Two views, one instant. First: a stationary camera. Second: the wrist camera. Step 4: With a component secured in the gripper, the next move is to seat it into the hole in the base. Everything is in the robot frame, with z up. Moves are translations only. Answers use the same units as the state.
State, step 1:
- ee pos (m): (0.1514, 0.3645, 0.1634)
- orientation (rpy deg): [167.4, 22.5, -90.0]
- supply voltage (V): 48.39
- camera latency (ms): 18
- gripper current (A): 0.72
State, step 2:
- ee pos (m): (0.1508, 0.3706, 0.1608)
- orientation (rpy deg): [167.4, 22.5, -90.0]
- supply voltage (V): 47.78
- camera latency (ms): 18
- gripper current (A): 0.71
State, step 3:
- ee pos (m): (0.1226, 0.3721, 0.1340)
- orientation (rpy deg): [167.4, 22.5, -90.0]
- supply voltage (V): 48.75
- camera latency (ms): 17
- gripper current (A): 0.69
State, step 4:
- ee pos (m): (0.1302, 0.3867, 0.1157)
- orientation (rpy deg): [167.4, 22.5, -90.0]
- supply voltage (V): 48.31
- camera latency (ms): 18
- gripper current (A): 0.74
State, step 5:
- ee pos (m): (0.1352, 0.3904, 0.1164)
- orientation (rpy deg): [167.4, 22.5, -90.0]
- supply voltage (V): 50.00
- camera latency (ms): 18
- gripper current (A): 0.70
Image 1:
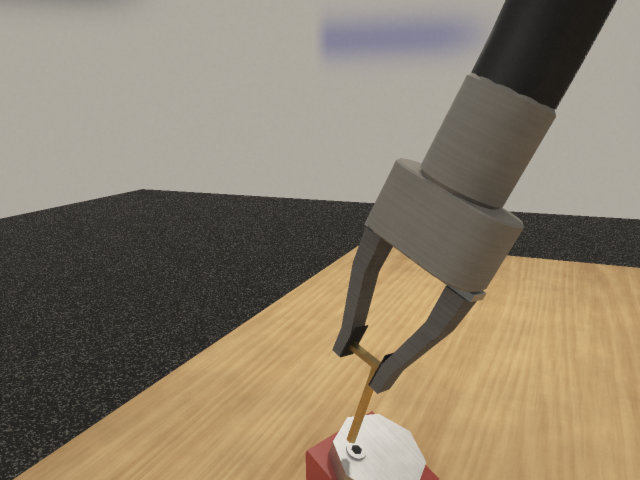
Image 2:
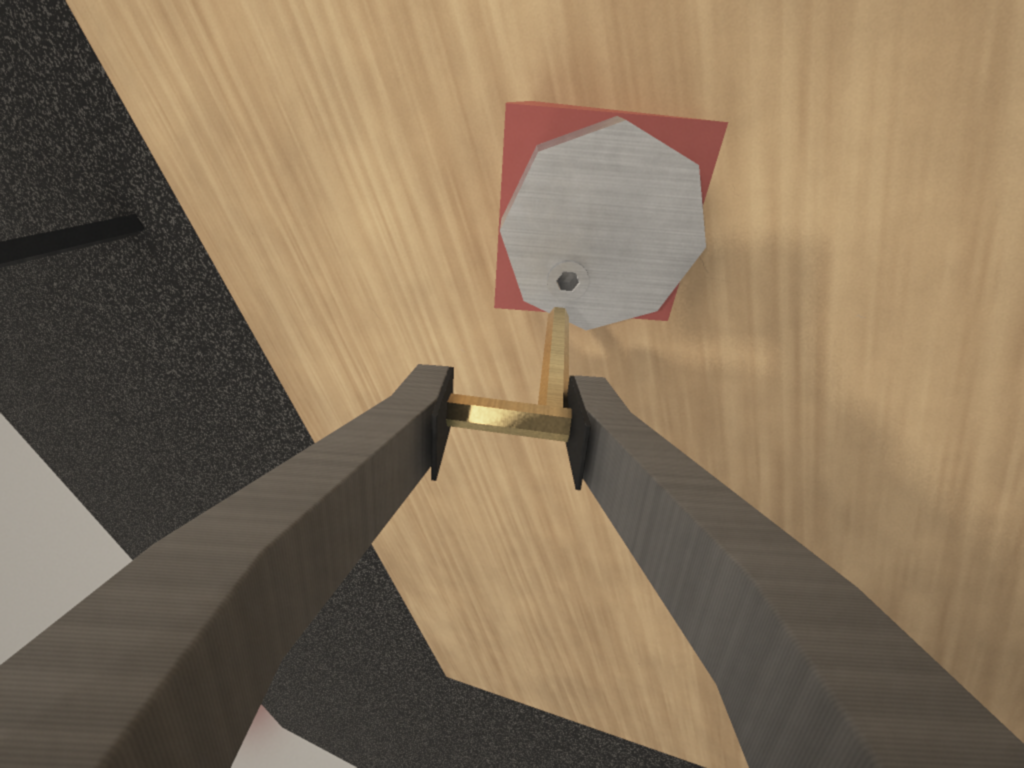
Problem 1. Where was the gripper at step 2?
(0.1508, 0.3706, 0.1608)
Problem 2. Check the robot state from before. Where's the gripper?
(0.1352, 0.3904, 0.1164)
